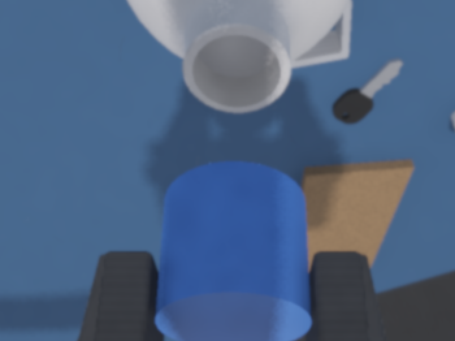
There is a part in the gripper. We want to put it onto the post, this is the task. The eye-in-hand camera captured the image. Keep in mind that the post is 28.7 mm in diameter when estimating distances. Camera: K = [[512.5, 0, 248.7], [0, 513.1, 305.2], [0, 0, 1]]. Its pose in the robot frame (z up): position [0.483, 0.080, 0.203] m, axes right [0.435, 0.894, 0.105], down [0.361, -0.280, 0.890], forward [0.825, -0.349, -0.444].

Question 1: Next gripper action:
It's lined up and straight, so slide it straight on.

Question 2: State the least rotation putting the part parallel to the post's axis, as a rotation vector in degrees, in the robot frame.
[0, 0, 0]

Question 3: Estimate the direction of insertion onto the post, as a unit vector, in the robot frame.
[0.00, 0.12, -0.99]

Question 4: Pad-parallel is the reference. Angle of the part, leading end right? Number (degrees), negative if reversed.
0

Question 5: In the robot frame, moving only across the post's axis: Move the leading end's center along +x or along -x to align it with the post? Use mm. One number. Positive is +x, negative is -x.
0.0
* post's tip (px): x=236, y=73
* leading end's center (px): x=235, y=206
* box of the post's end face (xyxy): [184, 27, 288, 112]
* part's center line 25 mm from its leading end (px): x=233, y=304
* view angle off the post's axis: 42°
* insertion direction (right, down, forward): [0.00, -0.92, 0.40]
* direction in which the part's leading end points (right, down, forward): [0.00, -0.92, 0.40]
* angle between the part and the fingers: 0°
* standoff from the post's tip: 42.0 mm
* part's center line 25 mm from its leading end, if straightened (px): x=233, y=304
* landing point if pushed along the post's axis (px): x=236, y=73
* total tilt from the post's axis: 0°
